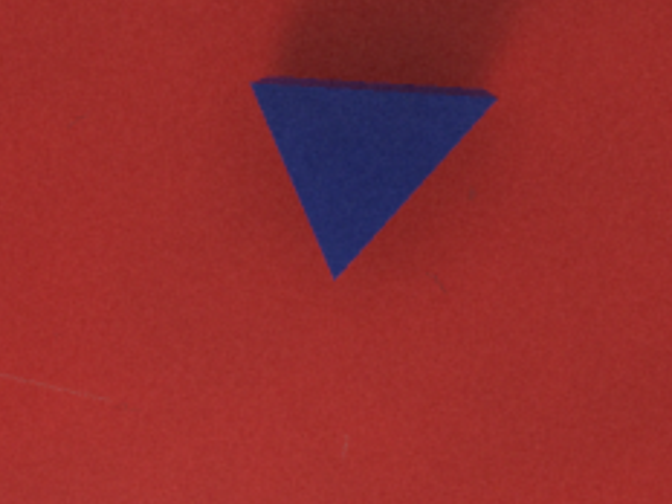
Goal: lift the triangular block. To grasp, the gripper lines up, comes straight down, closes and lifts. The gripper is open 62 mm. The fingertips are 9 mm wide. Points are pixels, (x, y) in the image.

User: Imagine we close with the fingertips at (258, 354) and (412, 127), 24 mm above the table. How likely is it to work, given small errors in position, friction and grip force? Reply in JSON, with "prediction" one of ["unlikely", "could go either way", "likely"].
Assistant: {"prediction": "unlikely"}
